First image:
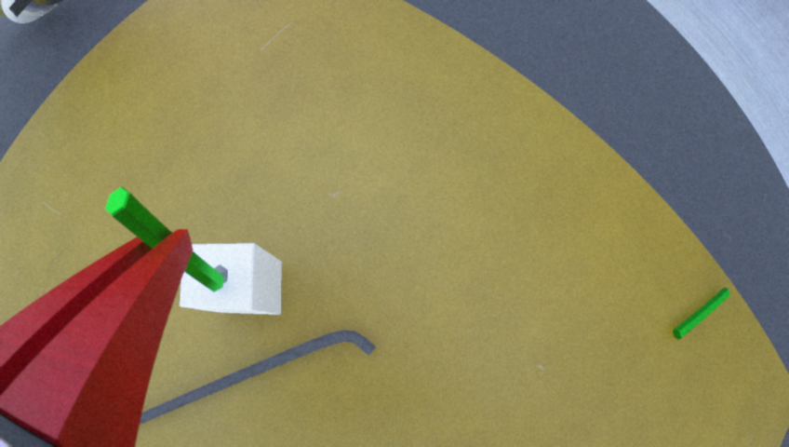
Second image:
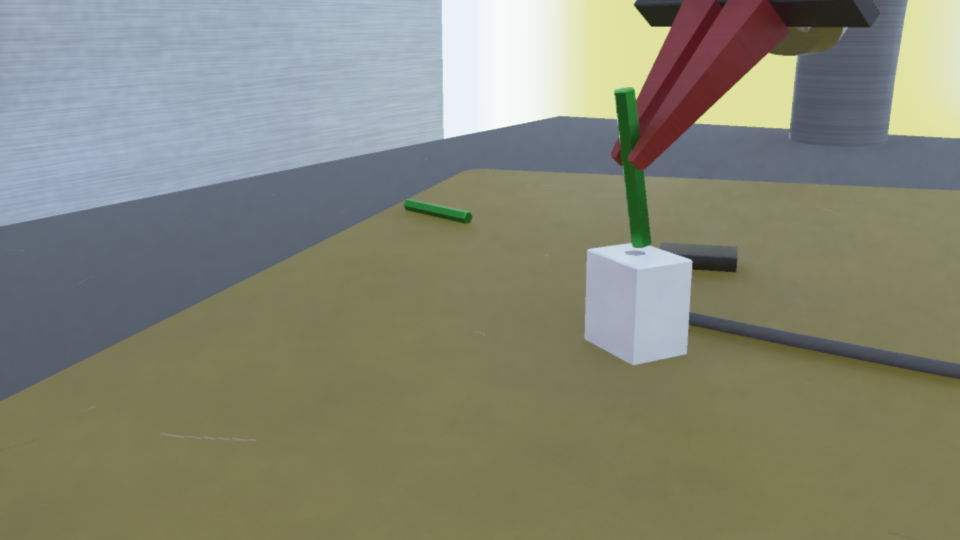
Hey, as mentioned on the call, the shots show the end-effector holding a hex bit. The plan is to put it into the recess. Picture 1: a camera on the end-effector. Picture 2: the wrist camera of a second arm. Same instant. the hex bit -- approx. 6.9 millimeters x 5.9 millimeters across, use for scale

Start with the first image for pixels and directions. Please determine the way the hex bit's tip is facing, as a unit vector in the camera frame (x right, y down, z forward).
[-0.02, 0.46, 0.89]
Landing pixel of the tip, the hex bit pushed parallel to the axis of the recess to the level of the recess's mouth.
(219, 283)
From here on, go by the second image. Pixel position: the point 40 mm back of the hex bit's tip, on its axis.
(627, 120)
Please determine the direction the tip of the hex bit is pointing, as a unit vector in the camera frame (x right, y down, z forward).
[0.17, 0.93, 0.34]
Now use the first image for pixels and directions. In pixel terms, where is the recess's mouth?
(219, 275)
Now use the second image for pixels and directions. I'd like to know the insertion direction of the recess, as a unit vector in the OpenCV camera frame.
[0.00, 0.96, 0.27]
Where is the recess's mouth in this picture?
(635, 252)
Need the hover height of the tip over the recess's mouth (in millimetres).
2.3 mm
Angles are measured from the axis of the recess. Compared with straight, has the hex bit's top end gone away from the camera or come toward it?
Toward
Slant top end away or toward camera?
away
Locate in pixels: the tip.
(641, 245)
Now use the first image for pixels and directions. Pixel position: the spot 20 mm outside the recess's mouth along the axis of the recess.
(186, 263)
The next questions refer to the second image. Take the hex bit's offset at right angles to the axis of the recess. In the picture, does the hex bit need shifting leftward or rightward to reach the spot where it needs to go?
It needs shifting leftward.
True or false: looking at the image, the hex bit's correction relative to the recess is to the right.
False
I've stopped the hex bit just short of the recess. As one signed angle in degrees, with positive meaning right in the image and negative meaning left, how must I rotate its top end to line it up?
8°
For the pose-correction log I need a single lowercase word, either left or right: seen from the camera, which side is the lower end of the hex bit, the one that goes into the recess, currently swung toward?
right
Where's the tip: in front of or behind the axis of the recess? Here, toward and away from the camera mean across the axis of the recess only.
Behind
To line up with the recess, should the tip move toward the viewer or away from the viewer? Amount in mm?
Toward, 1.6 mm
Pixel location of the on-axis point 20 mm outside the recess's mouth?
(637, 190)
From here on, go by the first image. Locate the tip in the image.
(215, 282)
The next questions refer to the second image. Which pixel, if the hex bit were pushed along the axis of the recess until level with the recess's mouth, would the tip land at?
(641, 251)
